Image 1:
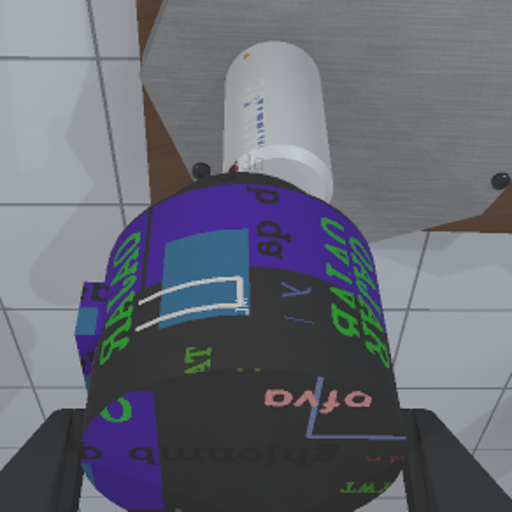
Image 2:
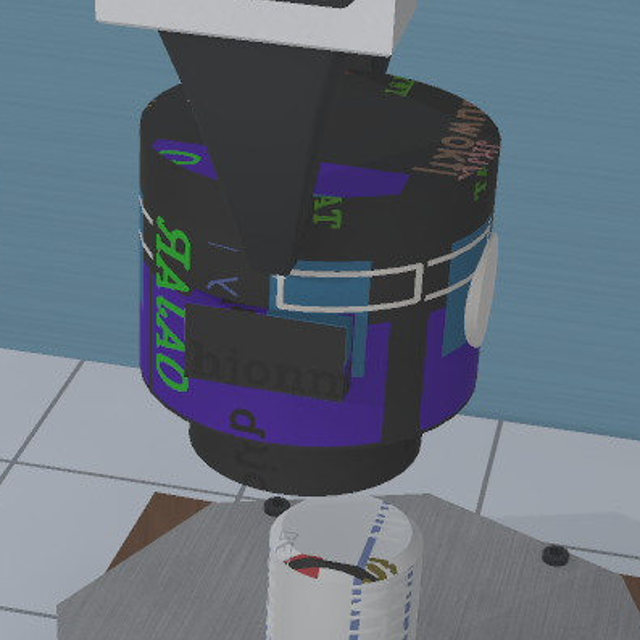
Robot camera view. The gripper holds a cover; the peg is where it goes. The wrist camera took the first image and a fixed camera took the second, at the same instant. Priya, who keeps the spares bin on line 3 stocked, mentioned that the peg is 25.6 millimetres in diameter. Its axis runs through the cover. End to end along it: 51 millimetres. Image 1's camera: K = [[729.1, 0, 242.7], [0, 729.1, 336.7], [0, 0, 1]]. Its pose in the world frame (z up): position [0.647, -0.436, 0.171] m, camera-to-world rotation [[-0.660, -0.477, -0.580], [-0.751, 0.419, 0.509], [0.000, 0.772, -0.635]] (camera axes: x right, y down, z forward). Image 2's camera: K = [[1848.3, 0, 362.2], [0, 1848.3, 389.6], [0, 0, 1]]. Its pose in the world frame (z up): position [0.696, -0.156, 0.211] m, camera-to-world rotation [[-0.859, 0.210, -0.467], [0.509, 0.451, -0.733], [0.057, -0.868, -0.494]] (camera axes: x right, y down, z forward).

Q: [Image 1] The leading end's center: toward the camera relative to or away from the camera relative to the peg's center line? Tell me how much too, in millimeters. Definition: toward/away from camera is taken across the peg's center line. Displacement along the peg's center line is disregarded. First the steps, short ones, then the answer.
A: Image 1: leading end at (240, 242), peg at (278, 196)
Image 2: leading end at (305, 435), peg at (347, 528)
Let g be the gap along the axis, d the offset away from image 1's camera, and s the offset to the right in image 1
s ≈ -8.3 mm
In image 1 it looks 8.8 mm out along the axis: 0.64 g + 0.77 d + 0.03 s = 8.8
In image 2 it looks 14.0 mm out along the axis: 0.83 g - 0.07 d + 0.55 s = 14.0
Solving: g = 21.8 mm, d = -6.4 mm
So: Toward, 6.4 mm

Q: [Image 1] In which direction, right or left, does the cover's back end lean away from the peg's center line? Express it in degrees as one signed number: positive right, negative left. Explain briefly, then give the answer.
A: Leading end at (240, 242)
50 mm back along its center line: (243, 459)
If it were straight, that would be at (239, 459)
The difference has a component of 3.9 px right
At about 6.26 px/mm, that's 3.9 / 6.26 = 0.6 mm
Its back end leans asin(0.6 / 50) = 1° that way, so its leading end points left
So: 1

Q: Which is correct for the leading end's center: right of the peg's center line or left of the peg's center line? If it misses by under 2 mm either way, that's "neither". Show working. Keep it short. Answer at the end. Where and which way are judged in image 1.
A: Leading end at (240, 242), peg at (278, 196)
Gap along the axis ≈ 21.9 mm
Pushed straight on, it lands at (240, 174)
Its miss has a component of 36.9 px left
Scale that way ≈ 4.44 px/mm
Offset = 36.9 / 4.44 = 8.3 mm
So: Left
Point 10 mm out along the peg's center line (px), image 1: (279, 226)
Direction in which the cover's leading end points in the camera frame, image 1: [-0.01, -0.77, 0.64]
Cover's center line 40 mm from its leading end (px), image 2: (317, 198)
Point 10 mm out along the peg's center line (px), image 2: (350, 477)
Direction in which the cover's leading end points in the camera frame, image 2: [-0.06, 0.87, 0.48]
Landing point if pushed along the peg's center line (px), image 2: (299, 551)
